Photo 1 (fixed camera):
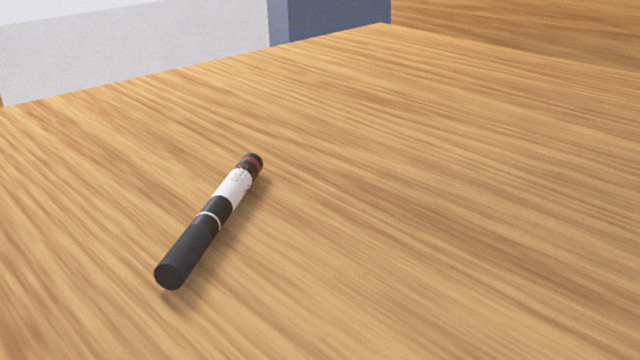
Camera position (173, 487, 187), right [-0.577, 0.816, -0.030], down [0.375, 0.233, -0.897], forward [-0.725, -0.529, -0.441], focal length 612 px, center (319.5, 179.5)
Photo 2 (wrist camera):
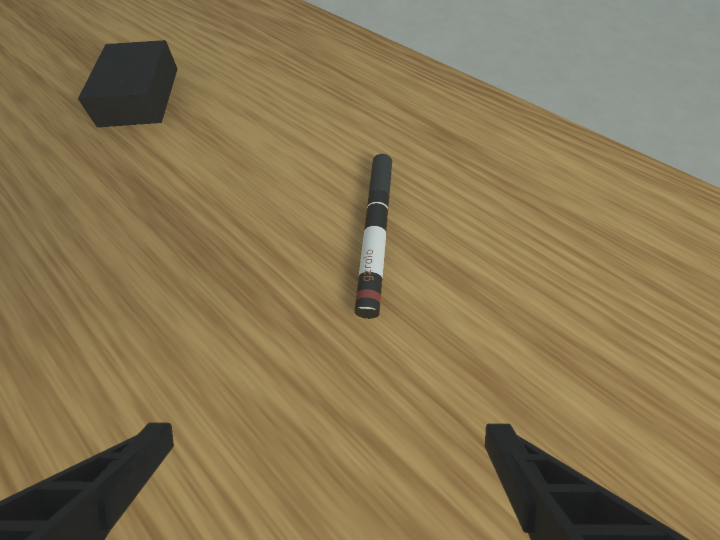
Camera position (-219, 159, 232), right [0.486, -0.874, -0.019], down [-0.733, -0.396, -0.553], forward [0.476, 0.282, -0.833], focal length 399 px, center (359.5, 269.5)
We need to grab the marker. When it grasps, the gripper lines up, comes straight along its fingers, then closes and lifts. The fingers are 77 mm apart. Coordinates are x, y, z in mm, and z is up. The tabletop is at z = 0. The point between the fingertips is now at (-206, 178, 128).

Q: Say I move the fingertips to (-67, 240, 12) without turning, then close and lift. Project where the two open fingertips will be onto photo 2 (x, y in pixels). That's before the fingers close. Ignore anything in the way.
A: (316, 238) and (426, 238)

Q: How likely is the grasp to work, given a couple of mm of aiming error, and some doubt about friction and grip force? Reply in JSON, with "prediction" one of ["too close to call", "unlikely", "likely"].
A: {"prediction": "too close to call"}
